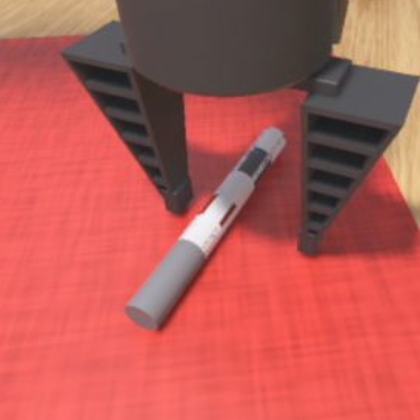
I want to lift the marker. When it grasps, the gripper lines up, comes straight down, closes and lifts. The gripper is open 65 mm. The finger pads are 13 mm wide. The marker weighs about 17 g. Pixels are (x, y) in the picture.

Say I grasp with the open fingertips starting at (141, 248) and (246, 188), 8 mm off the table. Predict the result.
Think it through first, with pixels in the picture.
Way in: a finger hits the marker at (242, 168).
Answer: A finger hits the marker on the way in.
